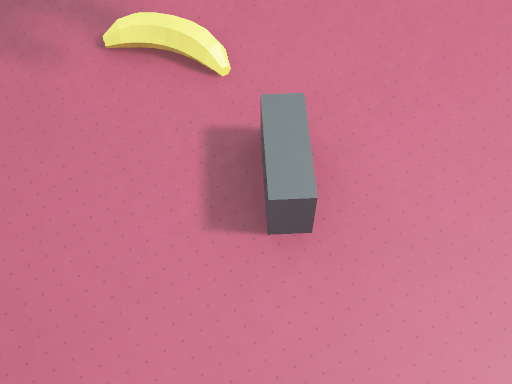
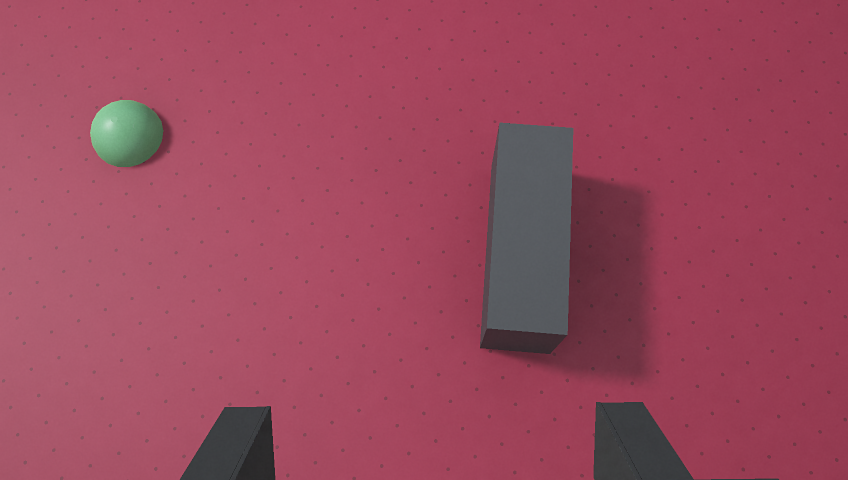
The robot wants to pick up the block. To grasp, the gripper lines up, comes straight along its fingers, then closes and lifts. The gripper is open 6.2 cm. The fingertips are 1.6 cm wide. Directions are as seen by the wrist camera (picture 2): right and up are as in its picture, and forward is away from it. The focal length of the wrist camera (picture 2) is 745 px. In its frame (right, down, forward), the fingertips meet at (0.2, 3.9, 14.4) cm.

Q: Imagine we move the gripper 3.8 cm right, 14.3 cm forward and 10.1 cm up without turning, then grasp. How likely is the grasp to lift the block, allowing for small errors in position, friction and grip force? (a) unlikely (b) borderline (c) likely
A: a
